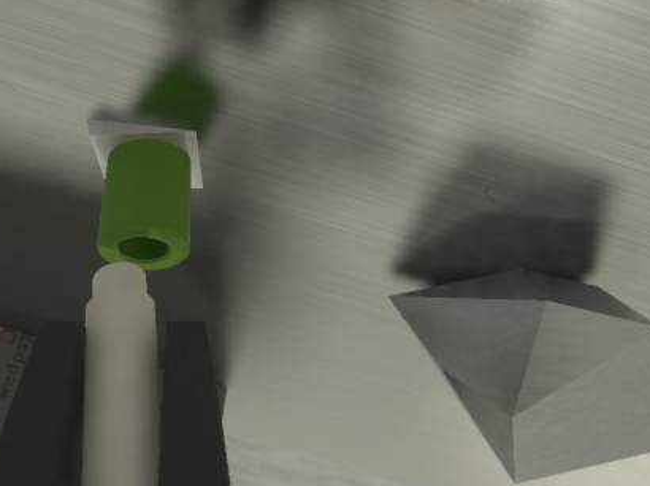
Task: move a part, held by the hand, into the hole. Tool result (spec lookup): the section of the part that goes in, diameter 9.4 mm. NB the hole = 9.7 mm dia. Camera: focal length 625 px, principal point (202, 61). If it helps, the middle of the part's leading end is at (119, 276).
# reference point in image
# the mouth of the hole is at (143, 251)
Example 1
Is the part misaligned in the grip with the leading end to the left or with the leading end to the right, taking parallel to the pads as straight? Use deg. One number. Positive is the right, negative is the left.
-7
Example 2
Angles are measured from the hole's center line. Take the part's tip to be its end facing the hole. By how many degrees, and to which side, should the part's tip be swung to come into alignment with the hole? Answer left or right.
6 degrees, right
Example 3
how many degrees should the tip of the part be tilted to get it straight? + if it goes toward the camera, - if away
+9°
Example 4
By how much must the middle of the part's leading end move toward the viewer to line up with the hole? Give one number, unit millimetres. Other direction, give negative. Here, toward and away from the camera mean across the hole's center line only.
-1.5
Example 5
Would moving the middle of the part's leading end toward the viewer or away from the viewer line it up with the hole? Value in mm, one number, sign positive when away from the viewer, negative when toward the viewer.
1.5
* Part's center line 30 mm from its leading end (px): (124, 464)
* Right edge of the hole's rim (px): (169, 252)
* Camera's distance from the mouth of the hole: 12.3 cm
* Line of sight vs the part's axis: 58°
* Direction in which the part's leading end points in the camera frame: [-0.13, -0.63, 0.77]
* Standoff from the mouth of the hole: 5.8 mm
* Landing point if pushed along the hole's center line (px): (122, 246)
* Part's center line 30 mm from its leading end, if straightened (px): (101, 473)
